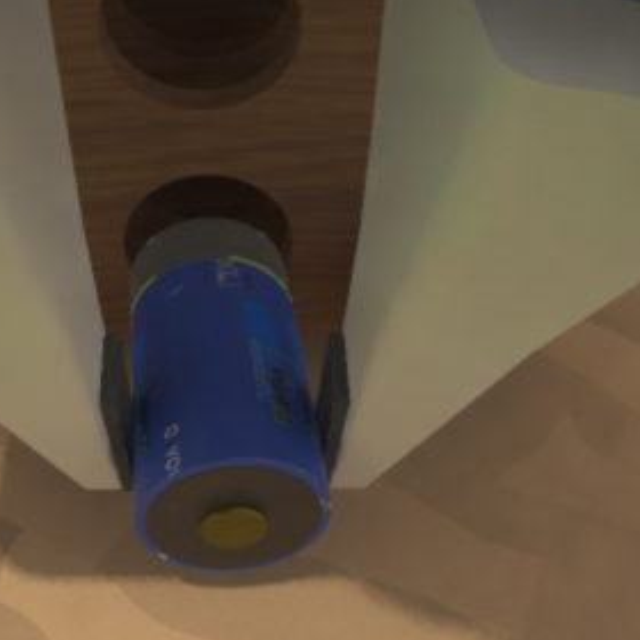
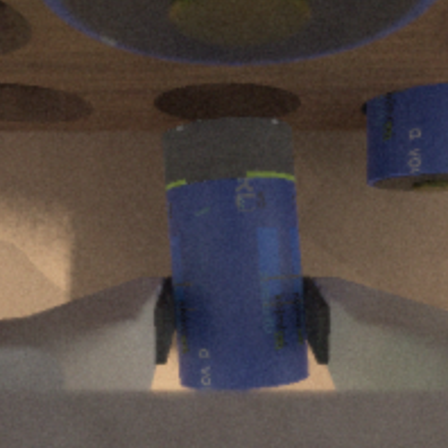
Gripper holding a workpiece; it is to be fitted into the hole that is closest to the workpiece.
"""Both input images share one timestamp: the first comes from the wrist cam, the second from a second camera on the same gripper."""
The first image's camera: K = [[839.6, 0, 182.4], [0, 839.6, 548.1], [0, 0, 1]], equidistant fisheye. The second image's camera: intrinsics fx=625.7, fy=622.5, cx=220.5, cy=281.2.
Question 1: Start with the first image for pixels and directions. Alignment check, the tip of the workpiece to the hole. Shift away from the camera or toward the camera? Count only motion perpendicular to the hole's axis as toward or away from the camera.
toward

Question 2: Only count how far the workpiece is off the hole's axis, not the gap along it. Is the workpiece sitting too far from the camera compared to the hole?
Yes

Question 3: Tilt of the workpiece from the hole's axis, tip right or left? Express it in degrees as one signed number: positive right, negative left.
-4

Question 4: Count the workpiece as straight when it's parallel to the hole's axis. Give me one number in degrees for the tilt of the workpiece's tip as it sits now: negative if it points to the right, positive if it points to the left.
+4°
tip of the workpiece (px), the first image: [207, 278]
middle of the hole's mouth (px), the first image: [208, 244]
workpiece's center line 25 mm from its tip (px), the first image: [219, 384]
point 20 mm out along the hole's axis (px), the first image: [207, 323]
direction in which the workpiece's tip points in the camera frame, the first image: [-0.05, -0.84, 0.54]
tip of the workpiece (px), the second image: [226, 132]
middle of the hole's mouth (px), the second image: [227, 105]
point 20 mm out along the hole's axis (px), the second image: [227, 207]
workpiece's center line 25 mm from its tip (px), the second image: [235, 256]
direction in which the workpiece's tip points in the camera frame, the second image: [-0.07, -1.00, 0.00]
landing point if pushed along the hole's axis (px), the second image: [226, 110]
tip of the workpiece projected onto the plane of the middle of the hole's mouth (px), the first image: [207, 262]
